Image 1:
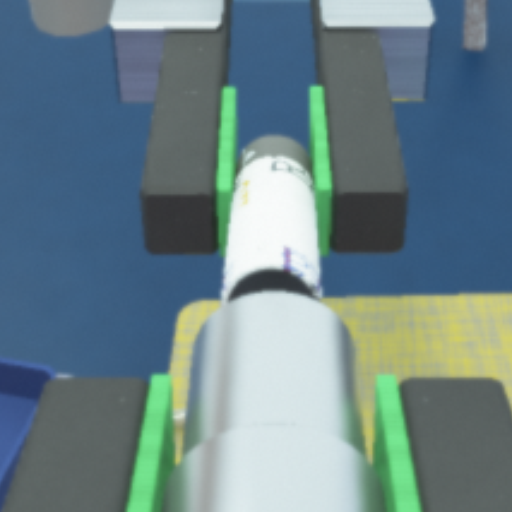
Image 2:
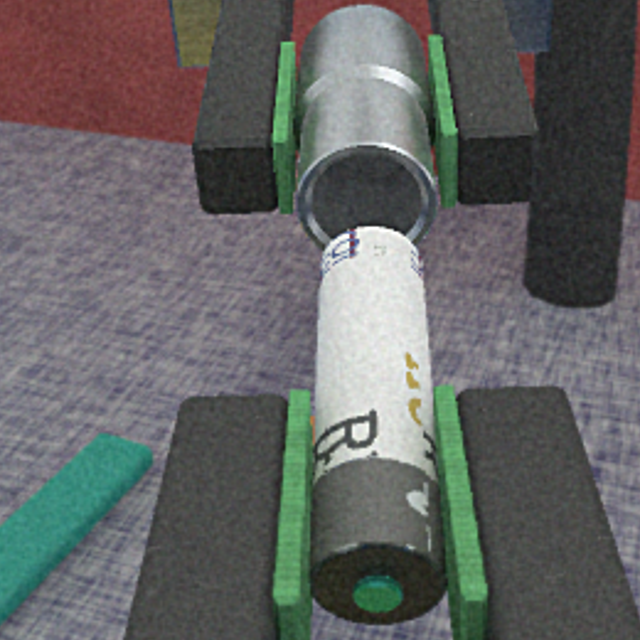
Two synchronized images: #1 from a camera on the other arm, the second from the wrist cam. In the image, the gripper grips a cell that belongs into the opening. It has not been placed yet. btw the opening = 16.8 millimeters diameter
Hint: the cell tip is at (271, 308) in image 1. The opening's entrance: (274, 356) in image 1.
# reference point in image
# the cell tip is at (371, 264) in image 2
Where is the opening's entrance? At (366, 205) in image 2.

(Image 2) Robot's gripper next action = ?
Swing the cell's back end 7 degrees to the near side, pivoting on its tip. Move the cell 2.0 mm to the near side. Then push it straight in.
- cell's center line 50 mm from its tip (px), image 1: (274, 170)
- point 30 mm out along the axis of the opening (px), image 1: (274, 229)
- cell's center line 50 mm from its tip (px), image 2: (377, 587)
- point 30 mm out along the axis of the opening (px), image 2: (370, 328)
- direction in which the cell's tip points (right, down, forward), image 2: [0.03, -0.55, 0.83]
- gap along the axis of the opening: 12.7 mm
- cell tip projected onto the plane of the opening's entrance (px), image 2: (369, 217)
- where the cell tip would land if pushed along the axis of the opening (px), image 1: (271, 368)
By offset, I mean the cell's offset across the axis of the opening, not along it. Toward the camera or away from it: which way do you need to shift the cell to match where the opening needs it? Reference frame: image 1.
Toward
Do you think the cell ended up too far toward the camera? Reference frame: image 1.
No
